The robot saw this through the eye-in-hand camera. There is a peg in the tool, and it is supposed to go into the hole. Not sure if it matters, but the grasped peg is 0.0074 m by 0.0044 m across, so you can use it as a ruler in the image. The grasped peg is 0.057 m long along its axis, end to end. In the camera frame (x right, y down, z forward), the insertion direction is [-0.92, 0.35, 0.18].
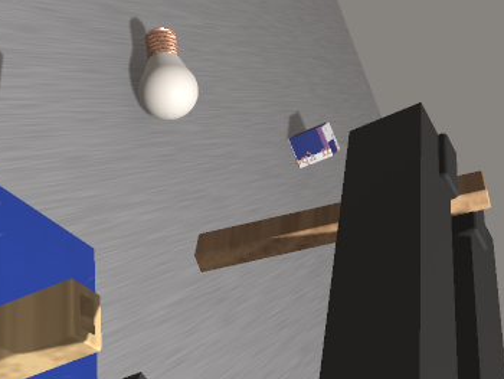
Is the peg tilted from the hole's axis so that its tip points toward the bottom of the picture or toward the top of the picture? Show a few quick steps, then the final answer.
Tip at x=199, y=253
50 mm back along its center line: x=452, y=196
If it were straight, that would be at x=437, y=162
The difference has a component of 37.2 px toward the bottom of the picture
At about 5.33 px/mm, that's 37.2 / 5.33 = 7.0 mm
Its rear end leans asin(7.0 / 50) = 8° that way, so its tip points toward the top of the picture
Answer: up
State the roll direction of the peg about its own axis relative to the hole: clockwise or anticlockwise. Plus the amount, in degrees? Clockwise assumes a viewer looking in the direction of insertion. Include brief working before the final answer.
Across its tip, its midline runs from x=196, y=244 to x=203, y=262
Matched to the hole, that would run from x=195, y=248 to x=203, y=258
So it's rolled about 27° clockwise
Answer: clockwise, 27 degrees
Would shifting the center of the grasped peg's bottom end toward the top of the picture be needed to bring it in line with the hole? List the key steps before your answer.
Tip at x=199, y=253, hole at x=87, y=314
Gap along the axis ≈ 27.9 mm
Pushed straight in, it lands at x=75, y=300
Its miss has a component of 17.0 px toward the top of the picture
Scale that way ≈ 5.03 px/mm
Offset = 17.0 / 5.03 = 3.4 mm
Answer: no
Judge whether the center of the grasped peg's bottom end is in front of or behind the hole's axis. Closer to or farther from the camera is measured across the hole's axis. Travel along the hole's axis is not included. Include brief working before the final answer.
Tip at x=199, y=253, hole at x=87, y=314
Gap along the axis ≈ 27.9 mm
Pushed straight in, it lands at x=75, y=300
Its miss has a component of 6.1 px toward the viewer
Scale that way ≈ 2.69 px/mm
Offset = 6.1 / 2.69 = 2.3 mm
Answer: in front
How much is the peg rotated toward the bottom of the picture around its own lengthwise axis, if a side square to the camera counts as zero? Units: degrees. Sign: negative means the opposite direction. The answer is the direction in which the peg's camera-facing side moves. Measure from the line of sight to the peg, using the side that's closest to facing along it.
32
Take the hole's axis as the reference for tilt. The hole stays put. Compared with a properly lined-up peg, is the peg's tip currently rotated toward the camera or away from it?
The tip is rotated 9° toward the camera.
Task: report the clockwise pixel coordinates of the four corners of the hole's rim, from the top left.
x=80, y=292, x=94, y=301, x=94, y=335, x=80, y=327
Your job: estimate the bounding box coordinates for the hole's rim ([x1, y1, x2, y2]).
[80, 292, 94, 335]
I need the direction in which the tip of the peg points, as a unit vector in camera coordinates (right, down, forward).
[-0.97, 0.22, 0.04]
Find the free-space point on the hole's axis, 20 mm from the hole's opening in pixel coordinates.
x=174, y=281
